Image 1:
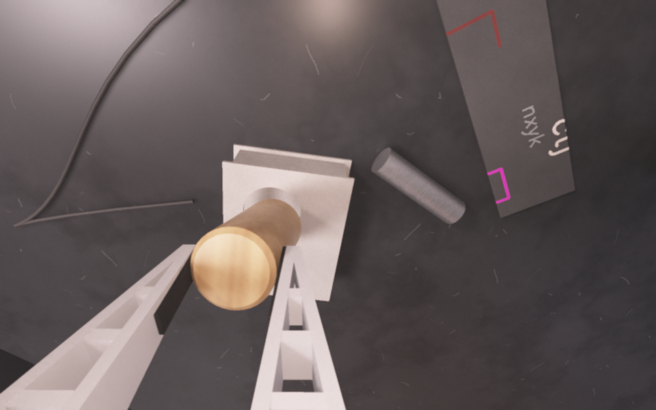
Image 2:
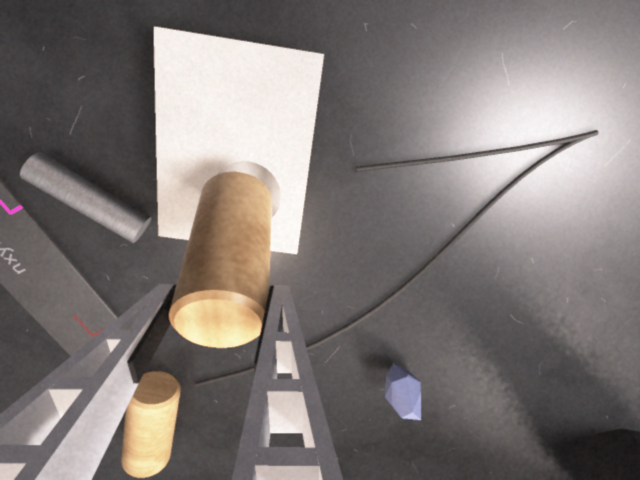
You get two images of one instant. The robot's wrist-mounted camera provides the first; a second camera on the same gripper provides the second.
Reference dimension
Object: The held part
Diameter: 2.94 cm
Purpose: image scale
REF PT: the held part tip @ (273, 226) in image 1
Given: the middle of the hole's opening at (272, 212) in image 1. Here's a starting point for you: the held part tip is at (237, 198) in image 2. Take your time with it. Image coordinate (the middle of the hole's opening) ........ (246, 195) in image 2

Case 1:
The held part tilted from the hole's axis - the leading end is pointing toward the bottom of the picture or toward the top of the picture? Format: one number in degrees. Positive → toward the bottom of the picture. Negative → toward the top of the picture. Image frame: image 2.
-21.0
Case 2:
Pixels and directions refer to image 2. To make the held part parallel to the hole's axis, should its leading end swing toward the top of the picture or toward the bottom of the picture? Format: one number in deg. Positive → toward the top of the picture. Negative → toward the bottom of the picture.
-21.0
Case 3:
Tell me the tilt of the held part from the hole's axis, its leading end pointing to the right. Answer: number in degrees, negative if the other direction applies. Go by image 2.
-3.6
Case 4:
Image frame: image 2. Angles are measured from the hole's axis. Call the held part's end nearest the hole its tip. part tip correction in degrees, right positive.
3.6
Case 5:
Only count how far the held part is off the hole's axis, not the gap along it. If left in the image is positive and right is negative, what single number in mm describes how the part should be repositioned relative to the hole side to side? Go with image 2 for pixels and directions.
-2 mm
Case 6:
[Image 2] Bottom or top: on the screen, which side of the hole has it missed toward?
top
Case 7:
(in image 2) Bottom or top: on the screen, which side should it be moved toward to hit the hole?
bottom
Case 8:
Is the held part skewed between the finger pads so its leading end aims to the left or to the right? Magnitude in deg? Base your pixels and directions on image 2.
left, 4.0 deg
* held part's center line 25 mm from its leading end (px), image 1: (260, 240)
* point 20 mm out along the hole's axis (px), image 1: (266, 234)
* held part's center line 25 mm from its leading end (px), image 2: (231, 239)
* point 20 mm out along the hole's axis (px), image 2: (238, 209)
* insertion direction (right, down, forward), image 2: [0.00, -0.39, 0.92]
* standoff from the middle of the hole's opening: 11 mm
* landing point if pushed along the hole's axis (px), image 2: (242, 191)
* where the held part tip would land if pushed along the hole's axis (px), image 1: (276, 215)
